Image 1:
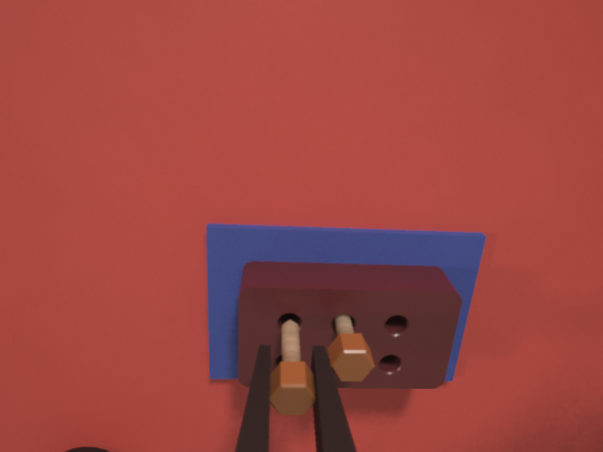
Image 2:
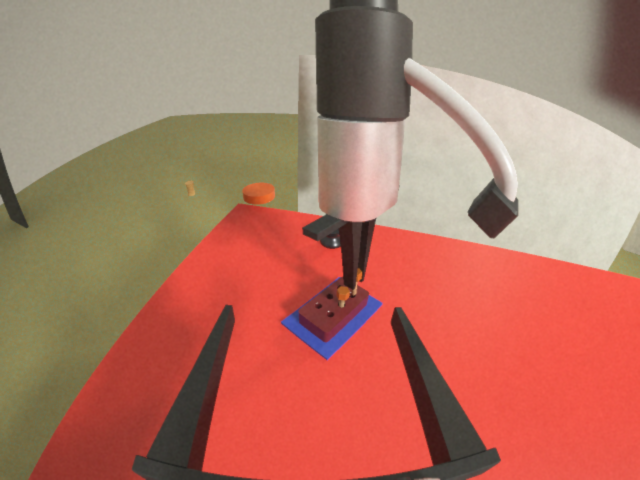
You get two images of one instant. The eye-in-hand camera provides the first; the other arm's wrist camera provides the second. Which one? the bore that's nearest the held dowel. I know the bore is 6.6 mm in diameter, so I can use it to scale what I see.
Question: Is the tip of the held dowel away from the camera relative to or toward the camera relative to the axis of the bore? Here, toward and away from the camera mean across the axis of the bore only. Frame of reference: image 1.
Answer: Toward
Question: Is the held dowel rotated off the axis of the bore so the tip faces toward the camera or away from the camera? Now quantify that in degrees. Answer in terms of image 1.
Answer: Toward, 4°
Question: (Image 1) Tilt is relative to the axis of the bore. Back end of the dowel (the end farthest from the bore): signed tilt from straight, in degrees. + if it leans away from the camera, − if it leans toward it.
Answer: 4°
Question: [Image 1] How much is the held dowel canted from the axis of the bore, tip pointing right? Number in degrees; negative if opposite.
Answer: 1
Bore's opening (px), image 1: (289, 323)
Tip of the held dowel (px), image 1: (290, 321)
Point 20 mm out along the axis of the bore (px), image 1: (291, 370)
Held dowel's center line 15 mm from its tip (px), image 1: (291, 359)
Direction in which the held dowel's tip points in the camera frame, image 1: [-0.04, -0.46, 0.89]
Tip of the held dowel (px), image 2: (353, 294)
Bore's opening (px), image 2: (351, 295)
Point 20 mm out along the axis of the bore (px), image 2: (354, 279)
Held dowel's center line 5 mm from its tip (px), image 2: (353, 291)
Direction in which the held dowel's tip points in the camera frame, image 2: [0.02, 0.84, 0.54]
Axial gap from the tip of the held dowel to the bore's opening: 1 mm
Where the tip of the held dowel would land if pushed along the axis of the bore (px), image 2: (353, 296)
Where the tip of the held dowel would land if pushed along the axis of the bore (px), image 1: (289, 318)
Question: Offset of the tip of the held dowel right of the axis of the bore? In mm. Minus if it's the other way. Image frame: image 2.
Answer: 2
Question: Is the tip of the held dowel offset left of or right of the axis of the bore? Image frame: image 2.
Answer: Right
